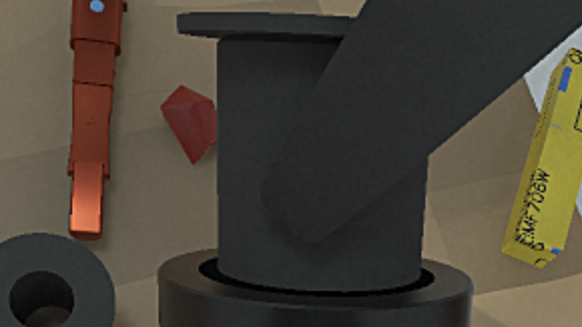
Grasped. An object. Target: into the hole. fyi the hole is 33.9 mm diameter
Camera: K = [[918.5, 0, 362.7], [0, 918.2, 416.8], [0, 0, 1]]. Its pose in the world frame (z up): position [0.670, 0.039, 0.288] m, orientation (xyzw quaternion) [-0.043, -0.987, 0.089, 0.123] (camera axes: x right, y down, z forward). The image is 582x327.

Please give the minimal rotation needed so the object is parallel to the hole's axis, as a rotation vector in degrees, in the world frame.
[0, 0, 0]
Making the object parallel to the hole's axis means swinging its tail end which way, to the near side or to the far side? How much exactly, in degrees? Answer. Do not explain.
0 degrees
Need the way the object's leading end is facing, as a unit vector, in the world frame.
[0.02, 0.86, -0.51]
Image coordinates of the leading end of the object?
(319, 269)
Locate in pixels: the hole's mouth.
(317, 270)
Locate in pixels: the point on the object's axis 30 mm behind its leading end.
(327, 45)
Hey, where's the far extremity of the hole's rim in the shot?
(318, 250)
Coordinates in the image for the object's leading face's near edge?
(318, 290)
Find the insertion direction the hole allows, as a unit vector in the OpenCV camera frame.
[-0.05, 0.94, 0.34]
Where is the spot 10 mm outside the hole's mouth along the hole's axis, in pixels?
(320, 200)
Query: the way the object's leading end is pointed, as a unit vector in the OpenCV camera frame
[-0.05, 0.94, 0.34]
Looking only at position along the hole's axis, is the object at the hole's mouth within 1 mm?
Yes
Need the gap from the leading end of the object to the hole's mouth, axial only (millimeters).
0.2 mm
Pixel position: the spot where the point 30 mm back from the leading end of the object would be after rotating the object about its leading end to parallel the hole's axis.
(327, 45)
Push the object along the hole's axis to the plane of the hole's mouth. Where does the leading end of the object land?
(319, 270)
